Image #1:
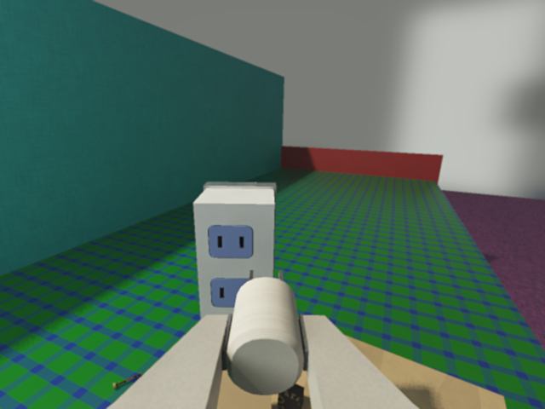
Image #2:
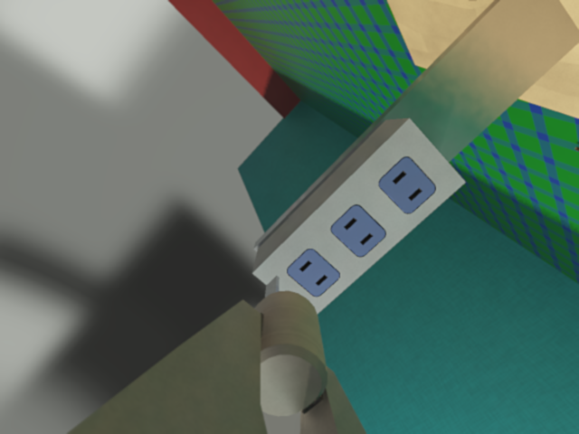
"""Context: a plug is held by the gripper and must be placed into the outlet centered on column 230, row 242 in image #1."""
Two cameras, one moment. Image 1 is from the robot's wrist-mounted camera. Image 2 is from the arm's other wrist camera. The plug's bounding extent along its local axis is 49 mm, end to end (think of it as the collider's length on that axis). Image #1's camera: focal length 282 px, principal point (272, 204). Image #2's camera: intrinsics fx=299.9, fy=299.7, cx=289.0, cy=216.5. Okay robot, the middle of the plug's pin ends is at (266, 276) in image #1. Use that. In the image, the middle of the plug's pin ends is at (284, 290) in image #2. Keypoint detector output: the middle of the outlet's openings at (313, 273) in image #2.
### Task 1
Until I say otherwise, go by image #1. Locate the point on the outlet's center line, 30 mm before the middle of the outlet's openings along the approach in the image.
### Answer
(222, 268)

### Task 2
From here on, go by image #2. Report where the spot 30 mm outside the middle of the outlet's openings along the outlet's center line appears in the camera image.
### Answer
(319, 303)

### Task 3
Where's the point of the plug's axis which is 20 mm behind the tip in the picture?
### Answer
(283, 319)

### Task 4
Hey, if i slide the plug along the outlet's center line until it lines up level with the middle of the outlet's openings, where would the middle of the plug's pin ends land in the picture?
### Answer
(284, 252)

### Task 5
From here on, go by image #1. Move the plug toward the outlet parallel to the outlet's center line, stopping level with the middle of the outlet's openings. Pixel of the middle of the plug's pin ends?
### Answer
(266, 239)

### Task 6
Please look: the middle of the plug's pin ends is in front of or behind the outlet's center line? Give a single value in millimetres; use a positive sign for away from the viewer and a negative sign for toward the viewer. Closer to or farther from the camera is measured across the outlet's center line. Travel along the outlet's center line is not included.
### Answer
-5.1

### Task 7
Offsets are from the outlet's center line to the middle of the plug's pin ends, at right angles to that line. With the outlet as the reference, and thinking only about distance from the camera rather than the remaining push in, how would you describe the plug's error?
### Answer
Closer to the camera than the target

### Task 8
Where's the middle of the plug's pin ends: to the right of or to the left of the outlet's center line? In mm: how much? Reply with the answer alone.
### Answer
20.3 mm right

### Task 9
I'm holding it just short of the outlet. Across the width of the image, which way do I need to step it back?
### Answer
To the left.

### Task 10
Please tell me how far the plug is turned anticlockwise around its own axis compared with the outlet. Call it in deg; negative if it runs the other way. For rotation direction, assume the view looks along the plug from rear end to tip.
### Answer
0

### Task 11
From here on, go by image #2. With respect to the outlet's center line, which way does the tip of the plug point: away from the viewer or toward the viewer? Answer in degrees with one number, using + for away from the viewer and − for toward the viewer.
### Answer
0

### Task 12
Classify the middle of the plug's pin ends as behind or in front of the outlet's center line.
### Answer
In front

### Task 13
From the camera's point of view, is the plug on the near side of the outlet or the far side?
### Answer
The near side.
